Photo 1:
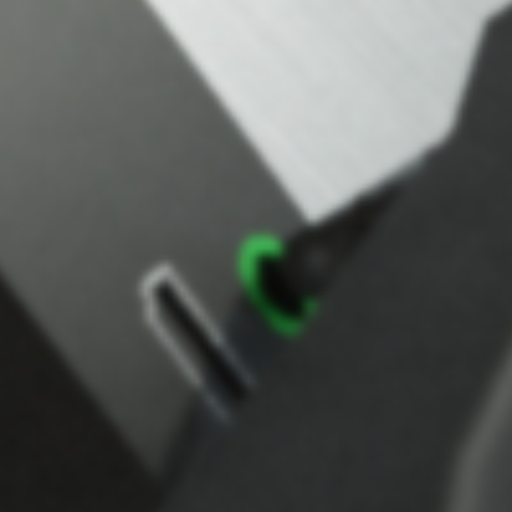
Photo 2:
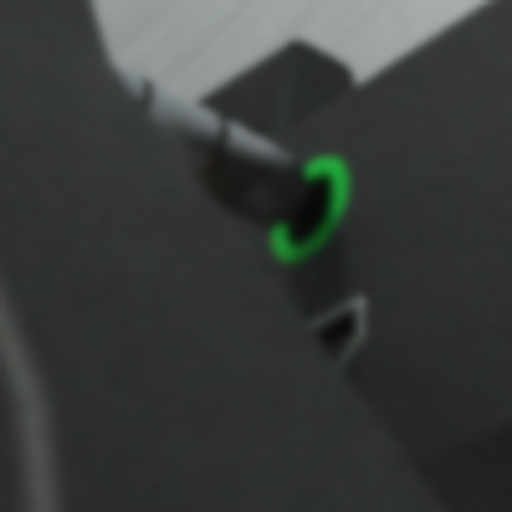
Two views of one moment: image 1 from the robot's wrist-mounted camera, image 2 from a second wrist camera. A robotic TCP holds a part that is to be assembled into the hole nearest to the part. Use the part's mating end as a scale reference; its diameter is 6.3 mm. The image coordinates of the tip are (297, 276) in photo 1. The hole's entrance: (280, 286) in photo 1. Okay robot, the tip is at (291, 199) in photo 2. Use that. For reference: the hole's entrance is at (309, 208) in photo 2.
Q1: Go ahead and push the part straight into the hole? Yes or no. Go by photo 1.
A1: Yes. It's lined up and straight, so guide it straight in.
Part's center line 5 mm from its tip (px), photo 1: (341, 247)
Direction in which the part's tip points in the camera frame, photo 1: [-0.80, 0.51, 0.33]
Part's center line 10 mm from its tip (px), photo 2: (195, 148)
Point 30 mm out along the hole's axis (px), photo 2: (10, 49)
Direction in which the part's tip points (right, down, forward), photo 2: [0.84, 0.45, 0.30]
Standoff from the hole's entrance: 1.9 mm
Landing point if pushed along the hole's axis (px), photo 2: (309, 209)
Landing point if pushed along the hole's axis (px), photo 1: (280, 286)
